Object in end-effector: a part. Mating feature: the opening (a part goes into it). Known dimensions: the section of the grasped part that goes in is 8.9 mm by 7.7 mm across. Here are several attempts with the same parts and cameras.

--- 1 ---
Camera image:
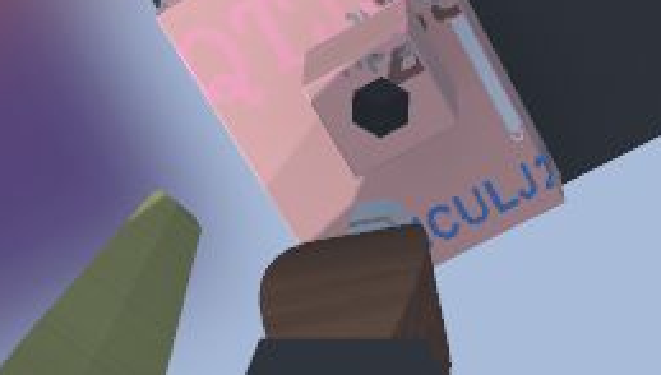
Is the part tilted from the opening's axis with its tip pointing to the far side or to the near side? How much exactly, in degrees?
far side, 7.6 deg
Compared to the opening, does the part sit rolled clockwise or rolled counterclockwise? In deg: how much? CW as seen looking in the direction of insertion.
clockwise, 17.2 deg
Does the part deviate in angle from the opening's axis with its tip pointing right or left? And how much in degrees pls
right, 3.8 deg
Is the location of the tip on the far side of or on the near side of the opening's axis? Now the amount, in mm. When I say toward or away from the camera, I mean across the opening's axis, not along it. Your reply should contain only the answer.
far side, 0.1 mm
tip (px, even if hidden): (379, 229)
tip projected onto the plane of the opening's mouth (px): (381, 108)
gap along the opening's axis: 40.8 mm

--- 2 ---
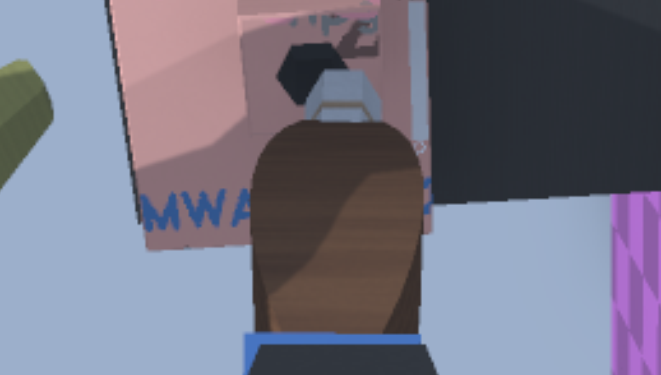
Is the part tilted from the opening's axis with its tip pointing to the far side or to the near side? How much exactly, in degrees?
0.0 deg
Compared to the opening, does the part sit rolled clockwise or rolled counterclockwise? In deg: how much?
clockwise, 3.3 deg
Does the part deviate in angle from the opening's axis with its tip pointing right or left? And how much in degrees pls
right, 2.7 deg
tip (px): (343, 98)
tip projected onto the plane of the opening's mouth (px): (342, 73)
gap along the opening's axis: 6.7 mm

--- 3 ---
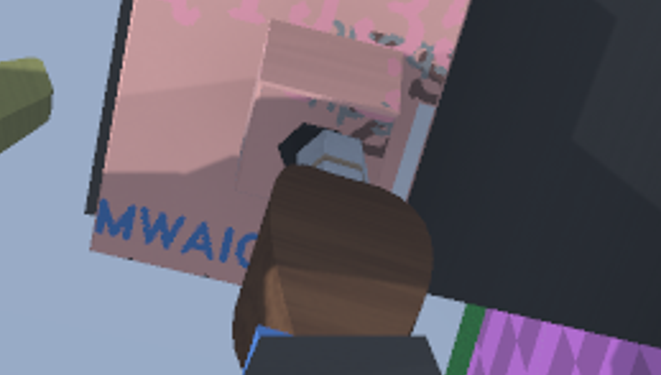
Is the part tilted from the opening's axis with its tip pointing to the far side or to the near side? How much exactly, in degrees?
far side, 9.7 deg
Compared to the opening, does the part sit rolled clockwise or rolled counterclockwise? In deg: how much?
clockwise, 3.7 deg
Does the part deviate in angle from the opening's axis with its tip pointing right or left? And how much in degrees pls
left, 2.0 deg
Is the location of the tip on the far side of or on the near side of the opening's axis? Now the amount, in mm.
far side, 0.2 mm
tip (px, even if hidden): (332, 162)
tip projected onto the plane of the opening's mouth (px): (333, 158)
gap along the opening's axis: 0.8 mm

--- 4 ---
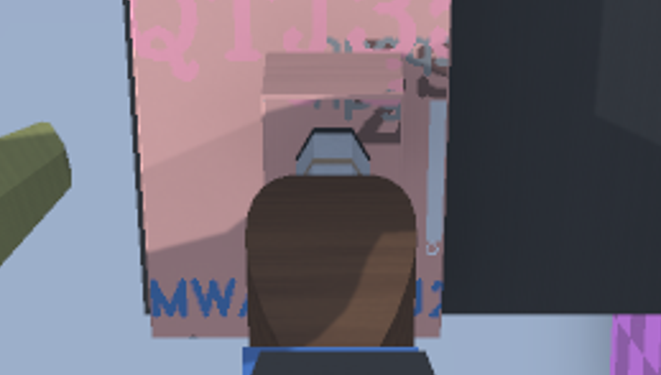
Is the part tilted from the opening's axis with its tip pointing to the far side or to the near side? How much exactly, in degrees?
0.0 deg
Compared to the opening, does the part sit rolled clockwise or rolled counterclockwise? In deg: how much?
0.0 deg
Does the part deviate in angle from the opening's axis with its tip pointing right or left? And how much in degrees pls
0.0 deg
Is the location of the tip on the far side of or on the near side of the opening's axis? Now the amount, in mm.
0.0 mm
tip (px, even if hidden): (332, 162)
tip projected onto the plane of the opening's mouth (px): (333, 158)
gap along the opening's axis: 1.3 mm

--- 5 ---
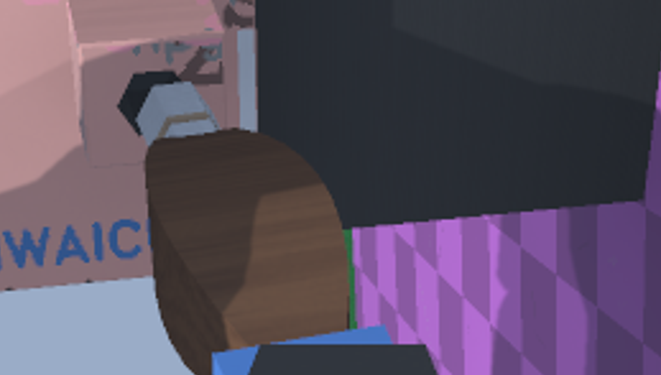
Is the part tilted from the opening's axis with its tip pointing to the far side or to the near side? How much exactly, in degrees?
near side, 2.2 deg
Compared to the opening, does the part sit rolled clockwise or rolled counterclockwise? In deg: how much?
counterclockwise, 1.1 deg
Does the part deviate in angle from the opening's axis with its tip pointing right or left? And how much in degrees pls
left, 4.3 deg
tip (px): (172, 112)
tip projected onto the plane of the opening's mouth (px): (169, 100)
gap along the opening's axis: 3.3 mm

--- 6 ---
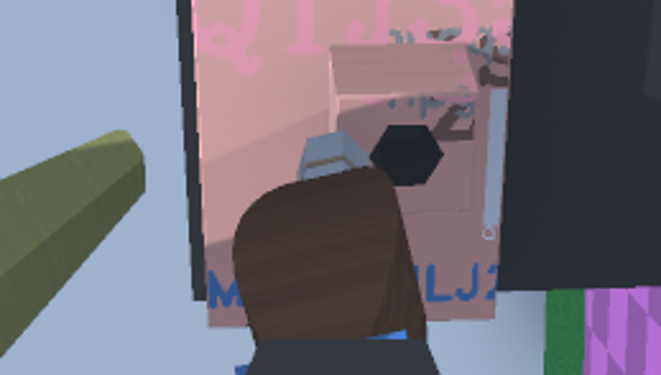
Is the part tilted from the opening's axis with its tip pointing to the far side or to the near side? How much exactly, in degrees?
far side, 4.1 deg
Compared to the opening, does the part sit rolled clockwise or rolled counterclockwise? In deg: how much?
counterclockwise, 13.6 deg
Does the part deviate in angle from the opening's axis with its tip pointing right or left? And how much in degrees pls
right, 3.1 deg
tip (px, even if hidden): (332, 162)
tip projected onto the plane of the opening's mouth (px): (332, 158)
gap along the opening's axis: 1.1 mm

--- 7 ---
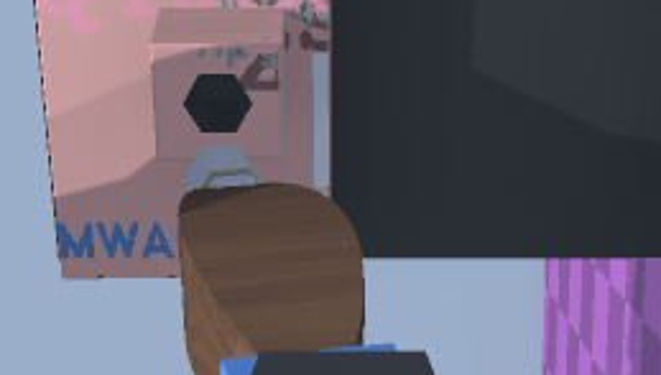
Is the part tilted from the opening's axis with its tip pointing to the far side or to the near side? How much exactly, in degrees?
far side, 2.8 deg
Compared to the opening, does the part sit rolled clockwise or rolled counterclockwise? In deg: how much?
0.0 deg
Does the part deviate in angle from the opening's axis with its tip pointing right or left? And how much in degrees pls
left, 11.4 deg
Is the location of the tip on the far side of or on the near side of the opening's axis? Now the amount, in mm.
far side, 0.1 mm
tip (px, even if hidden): (220, 175)
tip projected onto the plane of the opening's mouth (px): (230, 106)
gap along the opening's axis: 23.6 mm
